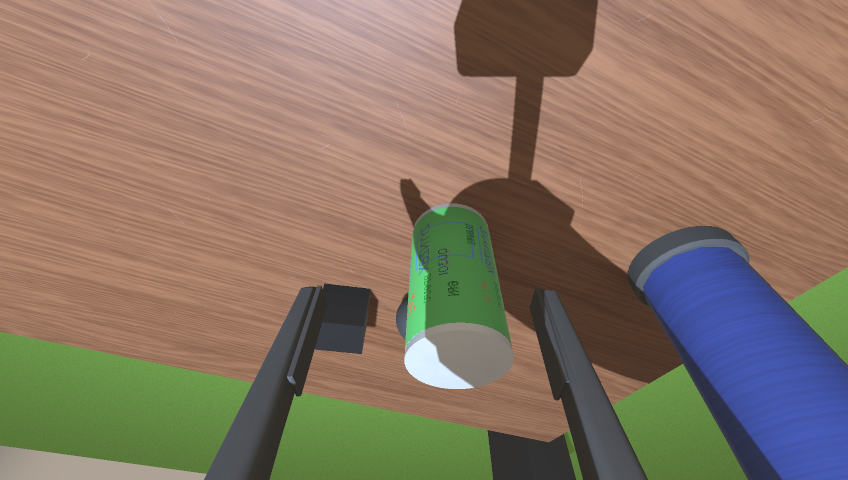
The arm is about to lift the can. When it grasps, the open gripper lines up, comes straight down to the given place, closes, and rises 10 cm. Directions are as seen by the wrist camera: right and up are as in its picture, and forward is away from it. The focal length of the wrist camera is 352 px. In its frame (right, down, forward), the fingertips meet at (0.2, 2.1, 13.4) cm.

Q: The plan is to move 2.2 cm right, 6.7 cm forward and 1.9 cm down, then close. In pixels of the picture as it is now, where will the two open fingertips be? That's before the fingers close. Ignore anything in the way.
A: (396, 310) and (534, 312)

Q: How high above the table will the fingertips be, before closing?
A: 10.9 cm

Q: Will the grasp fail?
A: Yes

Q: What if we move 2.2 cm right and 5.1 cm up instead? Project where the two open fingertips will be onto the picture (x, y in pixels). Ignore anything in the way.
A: (382, 161) and (590, 163)

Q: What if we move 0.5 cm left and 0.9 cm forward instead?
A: (318, 291) and (512, 293)

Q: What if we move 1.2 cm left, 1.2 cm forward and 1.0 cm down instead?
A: (303, 314) and (493, 316)

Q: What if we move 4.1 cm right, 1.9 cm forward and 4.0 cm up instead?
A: (430, 197) and (612, 198)
